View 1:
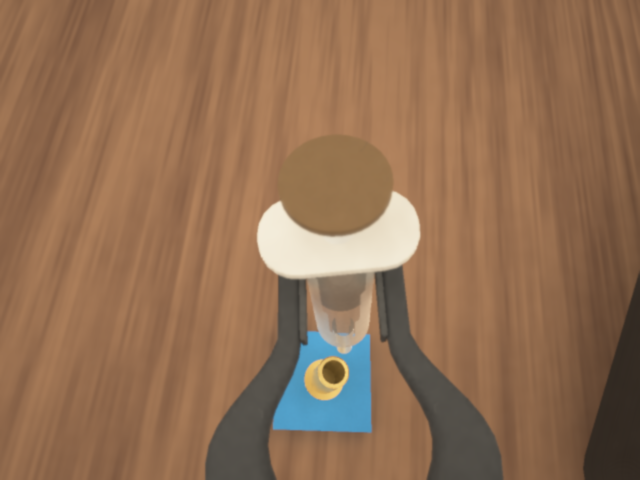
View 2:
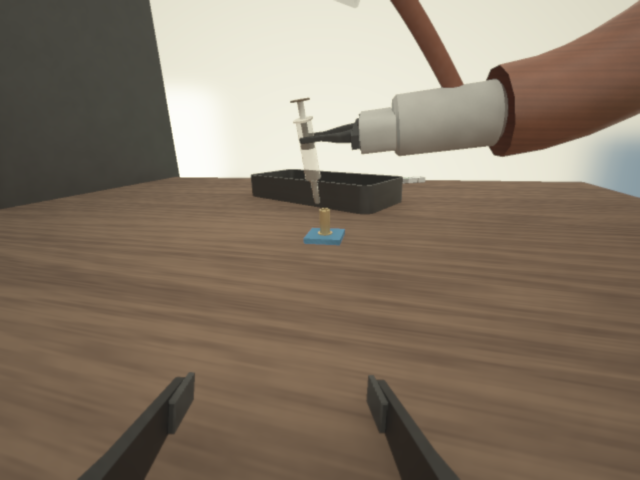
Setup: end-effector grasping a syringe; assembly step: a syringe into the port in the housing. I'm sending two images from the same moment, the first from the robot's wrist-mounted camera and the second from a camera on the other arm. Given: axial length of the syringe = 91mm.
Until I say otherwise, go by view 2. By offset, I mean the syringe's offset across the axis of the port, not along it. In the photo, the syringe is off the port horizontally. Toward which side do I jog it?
The right side
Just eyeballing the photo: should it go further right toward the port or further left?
It should go further right.
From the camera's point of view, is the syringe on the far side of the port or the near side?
The far side
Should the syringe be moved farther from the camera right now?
No
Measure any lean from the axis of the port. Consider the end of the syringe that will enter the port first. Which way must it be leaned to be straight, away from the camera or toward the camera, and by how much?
Toward the camera, 9°
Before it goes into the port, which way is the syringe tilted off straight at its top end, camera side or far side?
Camera side
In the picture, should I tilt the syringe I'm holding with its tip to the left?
Yes
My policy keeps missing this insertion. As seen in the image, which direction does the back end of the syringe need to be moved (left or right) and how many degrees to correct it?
Right, 7 degrees
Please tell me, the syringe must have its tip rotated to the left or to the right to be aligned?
To the left.
